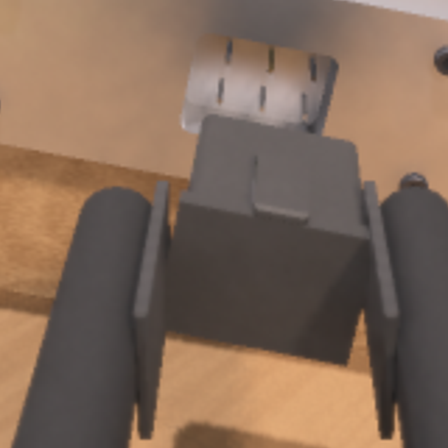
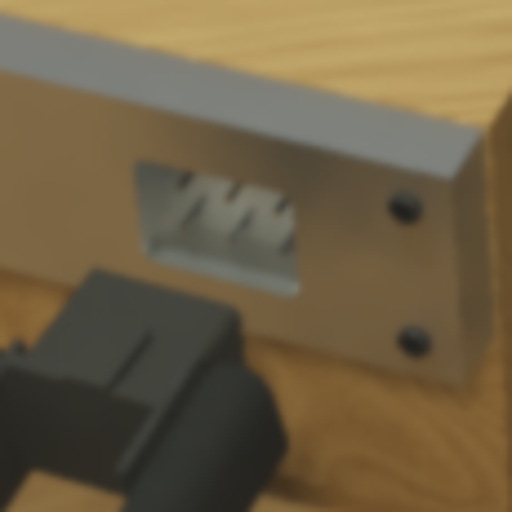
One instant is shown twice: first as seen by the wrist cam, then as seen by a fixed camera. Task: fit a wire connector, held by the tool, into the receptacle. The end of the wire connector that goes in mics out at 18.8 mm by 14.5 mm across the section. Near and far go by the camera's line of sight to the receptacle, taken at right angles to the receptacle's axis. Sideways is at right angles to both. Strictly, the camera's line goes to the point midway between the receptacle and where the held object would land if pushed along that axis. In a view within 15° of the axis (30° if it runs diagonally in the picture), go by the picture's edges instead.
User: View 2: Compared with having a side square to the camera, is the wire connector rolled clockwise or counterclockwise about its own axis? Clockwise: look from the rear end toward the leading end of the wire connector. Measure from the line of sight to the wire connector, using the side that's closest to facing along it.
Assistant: Counterclockwise
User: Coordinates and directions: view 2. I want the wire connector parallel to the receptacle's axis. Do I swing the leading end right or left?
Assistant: Left
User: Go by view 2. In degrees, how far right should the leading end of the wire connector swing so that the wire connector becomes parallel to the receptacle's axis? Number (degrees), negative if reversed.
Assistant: -2
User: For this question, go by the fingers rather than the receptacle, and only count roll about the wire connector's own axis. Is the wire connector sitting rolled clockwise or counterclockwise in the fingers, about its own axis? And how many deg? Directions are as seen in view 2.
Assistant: 11° clockwise
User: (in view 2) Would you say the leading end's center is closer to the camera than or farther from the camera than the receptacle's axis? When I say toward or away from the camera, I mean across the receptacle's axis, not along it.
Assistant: Farther
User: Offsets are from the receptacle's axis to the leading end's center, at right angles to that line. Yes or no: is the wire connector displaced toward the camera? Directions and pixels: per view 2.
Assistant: No
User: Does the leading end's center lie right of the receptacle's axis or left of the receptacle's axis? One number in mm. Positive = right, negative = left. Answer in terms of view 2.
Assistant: 3
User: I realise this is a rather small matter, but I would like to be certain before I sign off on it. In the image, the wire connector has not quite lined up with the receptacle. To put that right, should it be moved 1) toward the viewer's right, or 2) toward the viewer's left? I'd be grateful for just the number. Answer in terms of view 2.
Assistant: 2
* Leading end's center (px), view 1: (269, 179)
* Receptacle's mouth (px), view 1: (258, 94)
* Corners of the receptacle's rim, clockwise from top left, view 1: (198, 30), (341, 58), (316, 156), (177, 130)
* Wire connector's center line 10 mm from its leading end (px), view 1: (267, 231)
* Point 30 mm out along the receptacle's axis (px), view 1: (254, 238)
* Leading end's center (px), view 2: (170, 334)
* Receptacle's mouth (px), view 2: (215, 227)
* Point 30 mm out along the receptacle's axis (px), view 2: (99, 396)
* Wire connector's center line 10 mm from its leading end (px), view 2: (128, 389)
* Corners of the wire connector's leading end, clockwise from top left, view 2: (89, 263), (242, 305), (251, 405), (99, 362)
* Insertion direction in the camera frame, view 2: [0.46, -0.56, 0.69]
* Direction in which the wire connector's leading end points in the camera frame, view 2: [0.49, -0.54, 0.69]
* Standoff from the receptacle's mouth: 16 mm
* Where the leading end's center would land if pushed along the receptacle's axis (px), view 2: (232, 243)
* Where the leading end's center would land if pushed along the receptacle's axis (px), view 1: (270, 108)
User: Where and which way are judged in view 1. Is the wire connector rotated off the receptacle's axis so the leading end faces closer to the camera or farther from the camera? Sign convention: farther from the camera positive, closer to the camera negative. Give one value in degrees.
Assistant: 1
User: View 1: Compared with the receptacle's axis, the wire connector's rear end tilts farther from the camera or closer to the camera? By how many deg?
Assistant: 1° closer
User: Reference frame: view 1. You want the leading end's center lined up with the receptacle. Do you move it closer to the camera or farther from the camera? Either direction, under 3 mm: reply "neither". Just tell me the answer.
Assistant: neither
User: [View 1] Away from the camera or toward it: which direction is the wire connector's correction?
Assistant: Toward the camera.
